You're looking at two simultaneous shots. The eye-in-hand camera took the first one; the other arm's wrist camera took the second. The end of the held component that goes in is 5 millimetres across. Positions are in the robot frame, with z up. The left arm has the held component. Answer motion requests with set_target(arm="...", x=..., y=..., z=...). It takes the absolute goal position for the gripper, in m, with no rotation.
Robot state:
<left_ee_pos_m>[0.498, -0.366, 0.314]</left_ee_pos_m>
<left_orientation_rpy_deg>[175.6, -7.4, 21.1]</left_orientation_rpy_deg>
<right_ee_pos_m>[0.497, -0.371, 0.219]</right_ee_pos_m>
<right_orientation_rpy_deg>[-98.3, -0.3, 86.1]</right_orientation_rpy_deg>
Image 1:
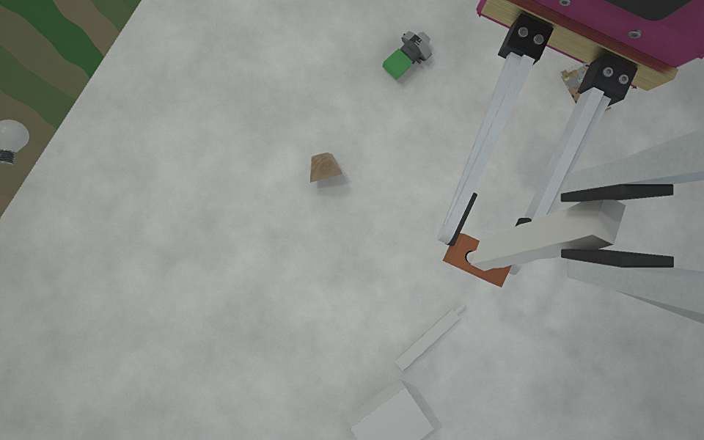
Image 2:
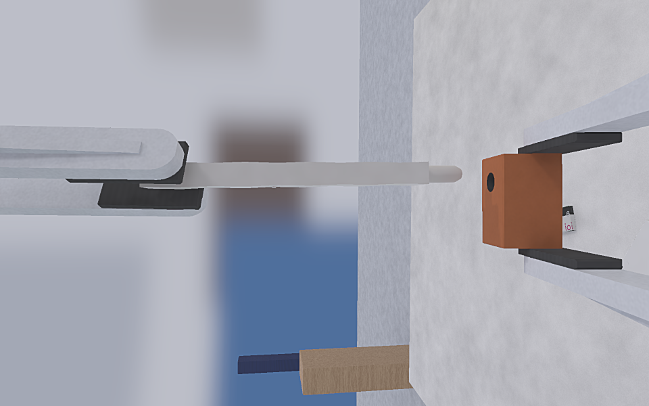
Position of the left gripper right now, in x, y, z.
[0.498, -0.366, 0.314]
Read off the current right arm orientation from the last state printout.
[-98.3, -0.3, 86.1]
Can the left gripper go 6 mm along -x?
set_target(arm="left", x=0.492, y=-0.366, z=0.314)
